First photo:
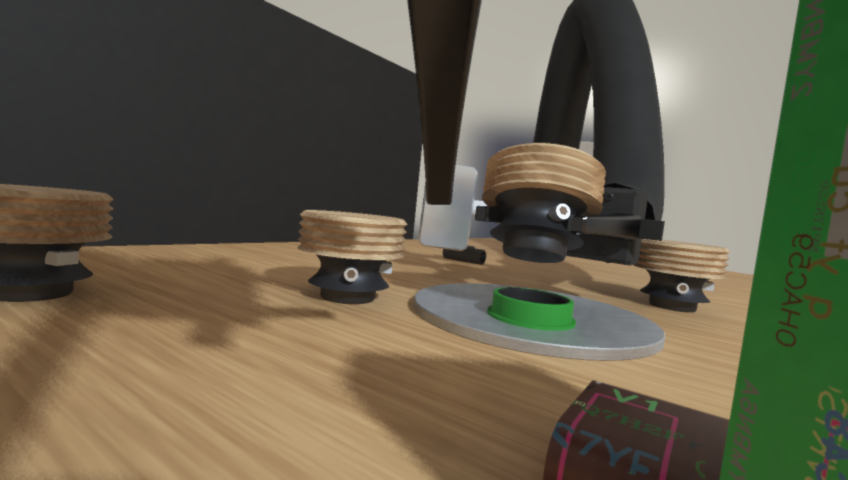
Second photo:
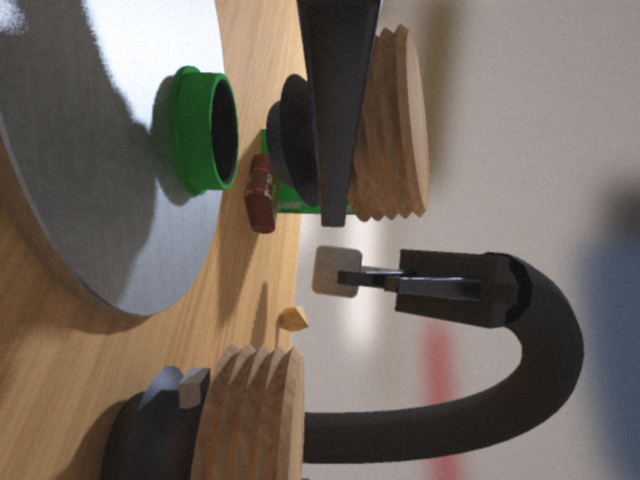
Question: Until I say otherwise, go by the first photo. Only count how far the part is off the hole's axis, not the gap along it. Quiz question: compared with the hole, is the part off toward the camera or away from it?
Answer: Toward it
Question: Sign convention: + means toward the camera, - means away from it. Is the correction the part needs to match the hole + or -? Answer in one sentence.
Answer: The correction is -.
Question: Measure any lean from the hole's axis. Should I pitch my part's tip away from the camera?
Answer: Yes.
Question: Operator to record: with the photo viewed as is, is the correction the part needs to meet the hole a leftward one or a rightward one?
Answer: Rightward
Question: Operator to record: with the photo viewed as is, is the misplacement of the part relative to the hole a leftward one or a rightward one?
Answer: Leftward
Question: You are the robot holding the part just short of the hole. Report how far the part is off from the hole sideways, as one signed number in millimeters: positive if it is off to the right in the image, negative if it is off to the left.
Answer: -2 mm
